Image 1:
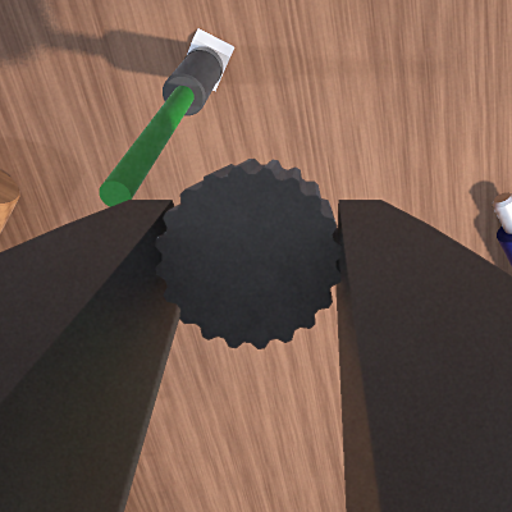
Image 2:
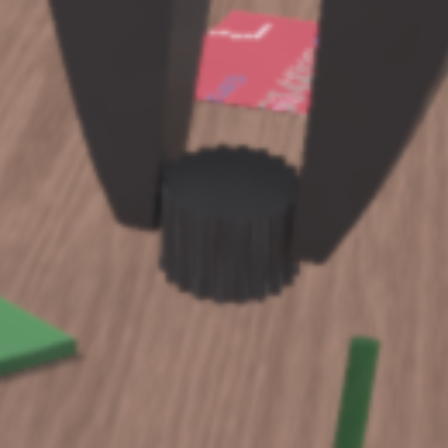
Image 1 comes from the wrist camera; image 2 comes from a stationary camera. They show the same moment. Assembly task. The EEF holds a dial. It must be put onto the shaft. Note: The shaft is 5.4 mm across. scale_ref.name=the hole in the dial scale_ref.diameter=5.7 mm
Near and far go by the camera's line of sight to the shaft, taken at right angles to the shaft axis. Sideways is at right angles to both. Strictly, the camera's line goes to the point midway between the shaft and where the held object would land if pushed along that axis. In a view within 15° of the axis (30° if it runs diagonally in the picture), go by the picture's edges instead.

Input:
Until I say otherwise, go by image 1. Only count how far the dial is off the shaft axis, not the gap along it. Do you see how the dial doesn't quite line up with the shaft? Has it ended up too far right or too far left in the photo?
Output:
It's ended up too far right.

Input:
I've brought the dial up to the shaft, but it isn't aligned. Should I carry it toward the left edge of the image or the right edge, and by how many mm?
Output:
The left edge, 24.2 mm

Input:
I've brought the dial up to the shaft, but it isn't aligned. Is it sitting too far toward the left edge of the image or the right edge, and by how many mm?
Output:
The right edge, 24.2 mm

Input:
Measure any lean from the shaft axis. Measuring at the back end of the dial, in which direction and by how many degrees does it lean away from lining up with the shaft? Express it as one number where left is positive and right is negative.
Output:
+8°

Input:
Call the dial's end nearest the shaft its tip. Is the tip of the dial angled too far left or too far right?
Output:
Too far right

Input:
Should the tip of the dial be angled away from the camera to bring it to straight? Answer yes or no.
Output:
no
